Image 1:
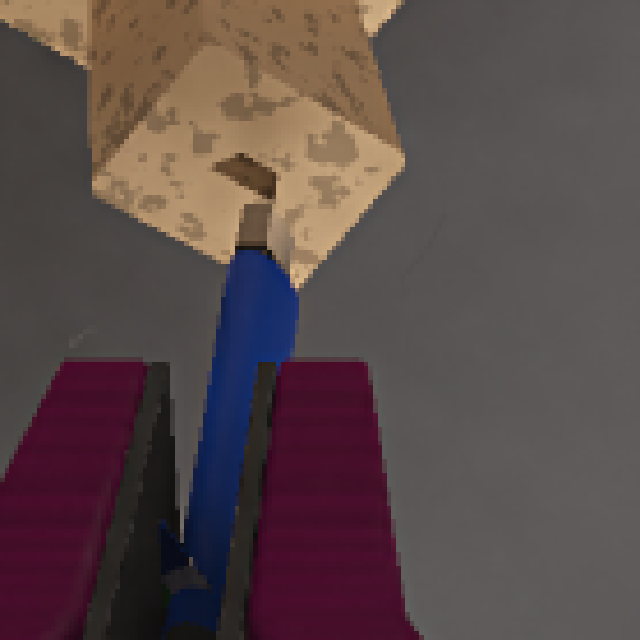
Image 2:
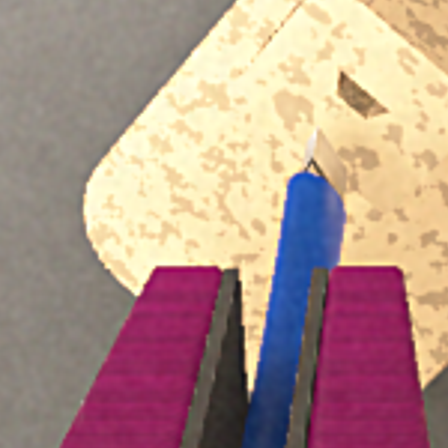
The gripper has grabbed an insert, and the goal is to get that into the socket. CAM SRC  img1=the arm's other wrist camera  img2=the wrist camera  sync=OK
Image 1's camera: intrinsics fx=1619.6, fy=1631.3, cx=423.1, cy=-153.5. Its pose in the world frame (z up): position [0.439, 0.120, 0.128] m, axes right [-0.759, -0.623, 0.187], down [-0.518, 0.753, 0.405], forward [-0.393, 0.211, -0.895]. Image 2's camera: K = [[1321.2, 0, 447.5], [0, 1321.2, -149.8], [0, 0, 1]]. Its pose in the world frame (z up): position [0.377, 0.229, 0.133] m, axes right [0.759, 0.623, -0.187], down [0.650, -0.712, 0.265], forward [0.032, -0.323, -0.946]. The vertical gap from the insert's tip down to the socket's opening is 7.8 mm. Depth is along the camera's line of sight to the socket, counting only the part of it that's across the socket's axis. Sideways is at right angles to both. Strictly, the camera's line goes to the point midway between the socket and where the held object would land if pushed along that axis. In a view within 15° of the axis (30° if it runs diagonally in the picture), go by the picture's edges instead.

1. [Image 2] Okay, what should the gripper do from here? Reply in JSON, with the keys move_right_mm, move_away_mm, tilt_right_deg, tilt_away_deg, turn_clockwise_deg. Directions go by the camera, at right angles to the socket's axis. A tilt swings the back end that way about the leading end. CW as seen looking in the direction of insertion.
{"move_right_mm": 0.2, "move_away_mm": -1.4, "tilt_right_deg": -12, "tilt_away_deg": 1, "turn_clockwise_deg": -22}
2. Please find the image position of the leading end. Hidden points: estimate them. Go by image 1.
(273, 225)
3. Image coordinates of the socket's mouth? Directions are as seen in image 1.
(250, 174)
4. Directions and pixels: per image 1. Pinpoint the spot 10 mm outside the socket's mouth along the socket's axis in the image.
(264, 261)
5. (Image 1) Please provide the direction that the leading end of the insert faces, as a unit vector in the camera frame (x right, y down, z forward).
[0.00, -0.34, 0.94]
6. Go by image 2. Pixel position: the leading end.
(324, 151)
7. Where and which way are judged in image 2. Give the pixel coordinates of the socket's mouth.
(357, 98)
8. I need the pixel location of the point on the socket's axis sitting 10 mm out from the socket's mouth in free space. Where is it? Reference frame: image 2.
(327, 152)
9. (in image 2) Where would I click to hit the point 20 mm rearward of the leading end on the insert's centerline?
(299, 311)
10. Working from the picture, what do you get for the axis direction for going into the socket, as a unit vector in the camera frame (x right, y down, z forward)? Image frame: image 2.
[0.19, -0.27, 0.95]
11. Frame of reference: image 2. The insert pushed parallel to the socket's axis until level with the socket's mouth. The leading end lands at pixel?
(348, 109)
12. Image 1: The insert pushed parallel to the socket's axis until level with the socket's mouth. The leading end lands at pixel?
(262, 159)
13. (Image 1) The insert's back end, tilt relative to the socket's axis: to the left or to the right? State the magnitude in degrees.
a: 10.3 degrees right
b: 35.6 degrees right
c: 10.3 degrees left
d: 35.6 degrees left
c
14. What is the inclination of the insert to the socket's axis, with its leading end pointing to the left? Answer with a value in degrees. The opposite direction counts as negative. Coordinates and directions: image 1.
-10.3
